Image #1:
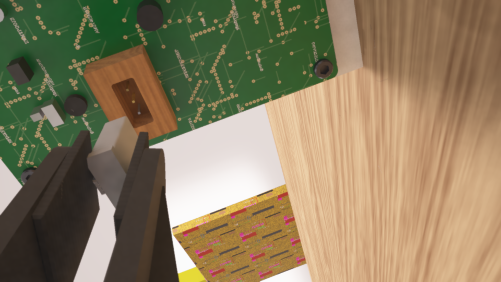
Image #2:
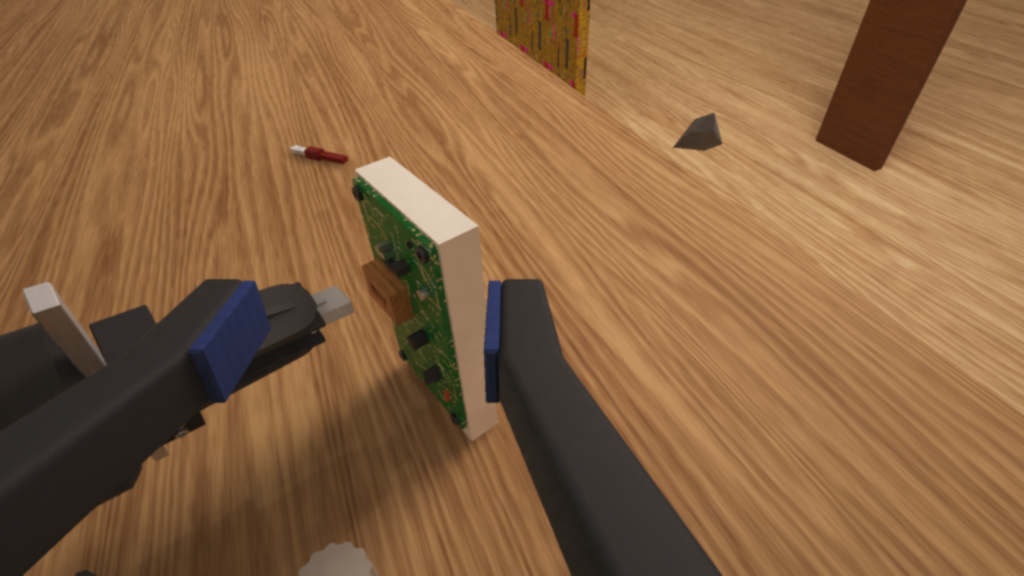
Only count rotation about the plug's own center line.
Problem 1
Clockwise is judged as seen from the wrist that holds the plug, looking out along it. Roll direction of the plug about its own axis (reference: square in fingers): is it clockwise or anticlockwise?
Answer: Anticlockwise

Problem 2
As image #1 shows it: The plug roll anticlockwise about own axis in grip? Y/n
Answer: Yes

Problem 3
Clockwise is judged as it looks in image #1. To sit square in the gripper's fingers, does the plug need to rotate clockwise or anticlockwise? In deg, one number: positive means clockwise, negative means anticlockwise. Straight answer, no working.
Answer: +23

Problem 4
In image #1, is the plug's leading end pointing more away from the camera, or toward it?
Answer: Away
